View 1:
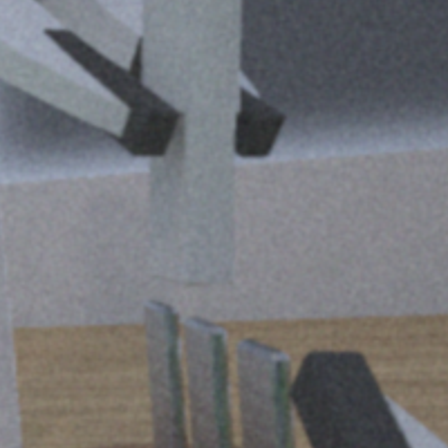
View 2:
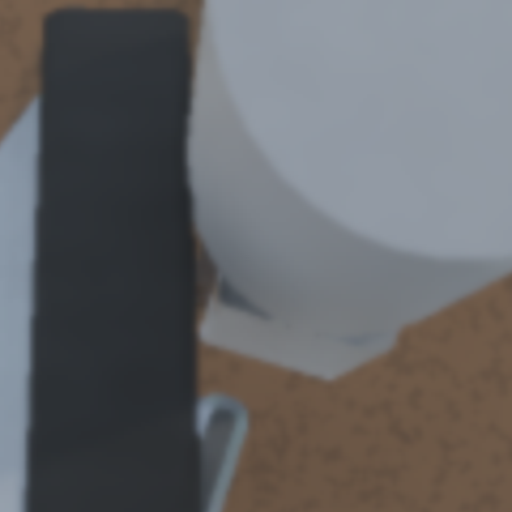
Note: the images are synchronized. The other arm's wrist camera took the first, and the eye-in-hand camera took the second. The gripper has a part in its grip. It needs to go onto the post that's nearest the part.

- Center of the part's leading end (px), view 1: [189, 279]
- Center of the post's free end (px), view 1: [204, 321]
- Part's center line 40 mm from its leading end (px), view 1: [190, 12]
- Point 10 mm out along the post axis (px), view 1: [199, 255]
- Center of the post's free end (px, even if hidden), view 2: [295, 183]
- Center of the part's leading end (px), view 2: [308, 226]
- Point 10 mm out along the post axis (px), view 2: [325, 159]
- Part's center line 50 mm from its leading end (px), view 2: [439, 31]
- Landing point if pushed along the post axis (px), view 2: [290, 238]
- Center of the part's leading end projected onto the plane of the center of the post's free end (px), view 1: [192, 319]

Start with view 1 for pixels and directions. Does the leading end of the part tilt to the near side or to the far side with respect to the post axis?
Near side

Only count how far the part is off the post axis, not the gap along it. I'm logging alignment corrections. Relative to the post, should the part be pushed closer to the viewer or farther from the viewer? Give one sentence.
It should be pushed closer to the viewer.

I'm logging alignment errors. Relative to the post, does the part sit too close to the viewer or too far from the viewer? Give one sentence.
It sits too far from the viewer.

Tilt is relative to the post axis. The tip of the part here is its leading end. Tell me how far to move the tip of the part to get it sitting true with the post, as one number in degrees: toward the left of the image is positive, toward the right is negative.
-3.9°

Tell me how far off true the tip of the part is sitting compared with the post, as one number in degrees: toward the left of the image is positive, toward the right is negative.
3.9°

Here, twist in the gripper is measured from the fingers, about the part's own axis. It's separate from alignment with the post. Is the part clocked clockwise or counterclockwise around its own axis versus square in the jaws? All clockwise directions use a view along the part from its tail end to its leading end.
Clockwise

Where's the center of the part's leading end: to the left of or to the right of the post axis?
Left
